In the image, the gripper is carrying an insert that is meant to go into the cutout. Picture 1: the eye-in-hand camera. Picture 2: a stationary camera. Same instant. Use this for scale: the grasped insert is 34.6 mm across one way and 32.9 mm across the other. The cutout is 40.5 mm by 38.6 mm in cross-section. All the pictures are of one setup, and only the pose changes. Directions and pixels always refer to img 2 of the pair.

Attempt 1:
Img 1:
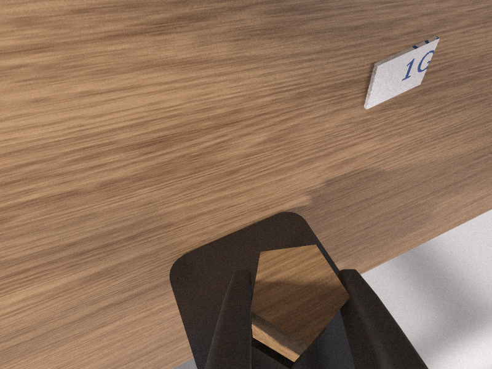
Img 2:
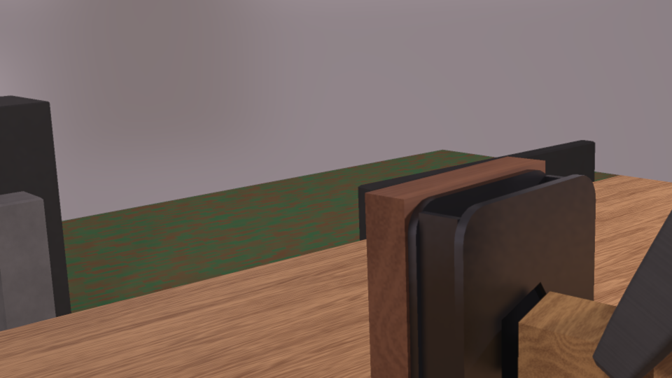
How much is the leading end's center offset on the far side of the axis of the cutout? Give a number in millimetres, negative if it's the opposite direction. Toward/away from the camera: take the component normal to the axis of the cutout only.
-1
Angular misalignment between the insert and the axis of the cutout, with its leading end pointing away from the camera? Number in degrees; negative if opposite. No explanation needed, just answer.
0
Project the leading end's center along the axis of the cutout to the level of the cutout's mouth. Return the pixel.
[529, 336]

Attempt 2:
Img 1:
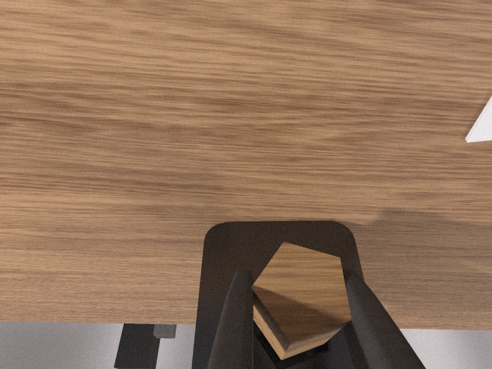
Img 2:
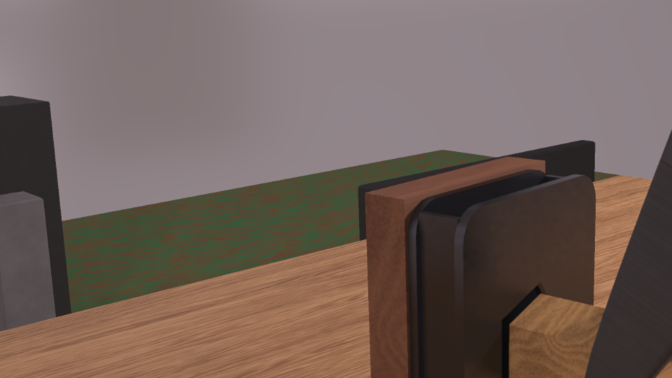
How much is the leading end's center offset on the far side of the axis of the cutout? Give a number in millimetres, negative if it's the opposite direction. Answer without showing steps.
0
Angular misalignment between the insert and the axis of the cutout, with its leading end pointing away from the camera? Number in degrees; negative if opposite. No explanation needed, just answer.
0
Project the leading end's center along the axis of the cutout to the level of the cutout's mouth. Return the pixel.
[529, 340]

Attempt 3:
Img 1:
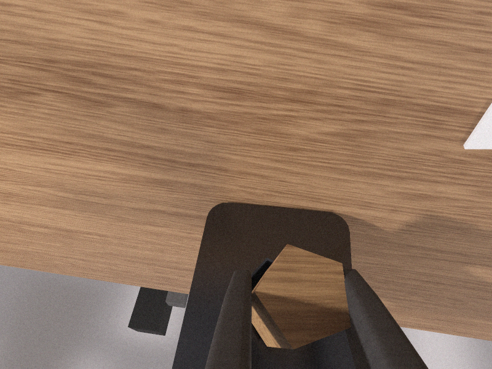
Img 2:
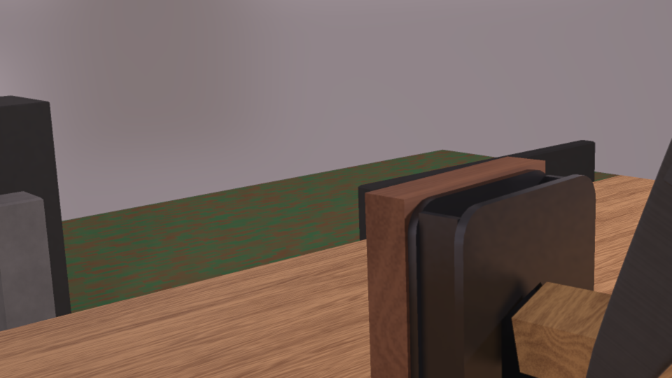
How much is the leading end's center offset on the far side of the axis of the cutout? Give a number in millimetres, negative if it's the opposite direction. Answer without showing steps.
-3
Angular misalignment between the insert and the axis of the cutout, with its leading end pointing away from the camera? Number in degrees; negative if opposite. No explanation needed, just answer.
+10
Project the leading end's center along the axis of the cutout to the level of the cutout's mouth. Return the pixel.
[528, 326]

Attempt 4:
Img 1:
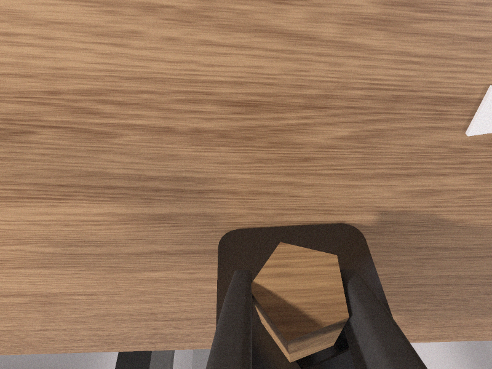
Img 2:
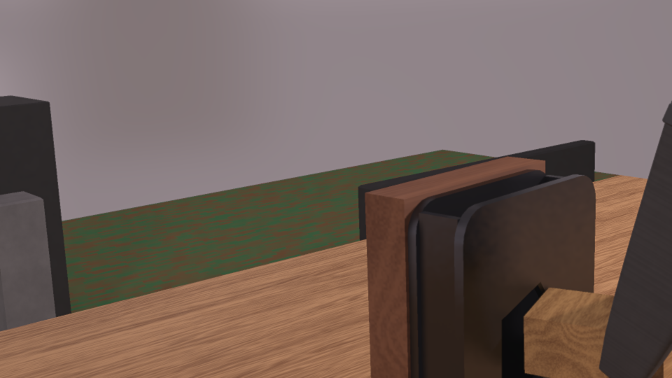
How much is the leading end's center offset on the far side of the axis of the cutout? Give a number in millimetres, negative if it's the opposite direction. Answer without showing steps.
+5
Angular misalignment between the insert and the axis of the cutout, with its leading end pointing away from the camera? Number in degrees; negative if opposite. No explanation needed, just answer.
-4
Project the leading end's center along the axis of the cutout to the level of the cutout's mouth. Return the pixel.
[538, 333]

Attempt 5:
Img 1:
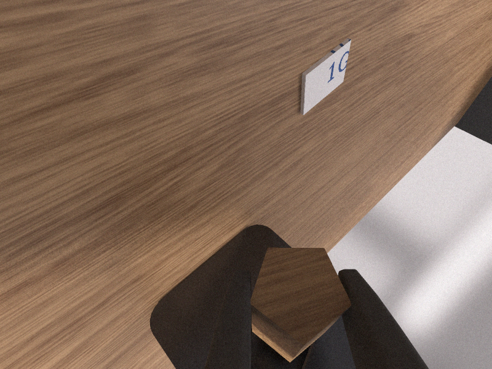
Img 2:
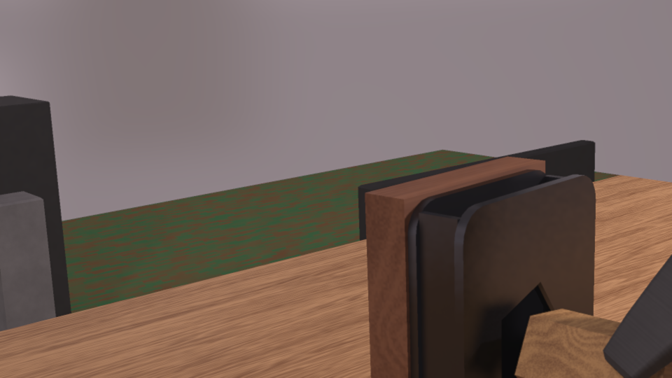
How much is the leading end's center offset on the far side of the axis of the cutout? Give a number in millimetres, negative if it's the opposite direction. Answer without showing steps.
-6
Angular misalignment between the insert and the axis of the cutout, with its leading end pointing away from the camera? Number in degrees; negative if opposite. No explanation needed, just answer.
0
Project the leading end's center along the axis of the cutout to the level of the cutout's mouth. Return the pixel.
[519, 345]

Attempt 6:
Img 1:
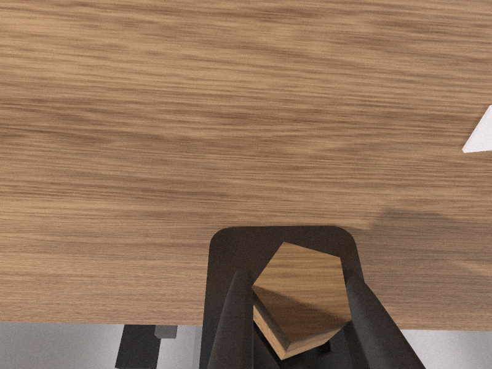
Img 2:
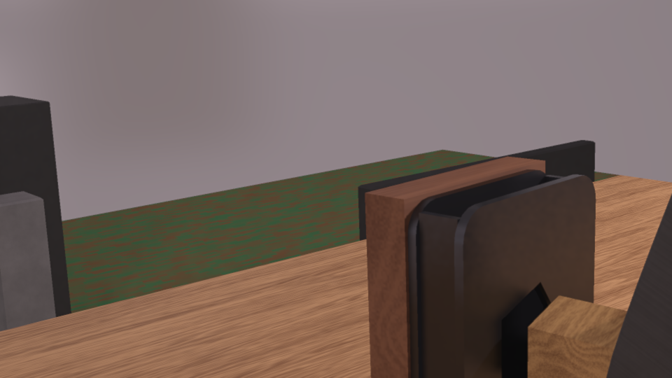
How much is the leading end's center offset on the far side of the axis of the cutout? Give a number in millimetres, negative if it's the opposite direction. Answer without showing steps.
+2
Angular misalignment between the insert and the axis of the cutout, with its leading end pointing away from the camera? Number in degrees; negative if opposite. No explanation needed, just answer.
0
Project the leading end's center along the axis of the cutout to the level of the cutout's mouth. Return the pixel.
[533, 338]
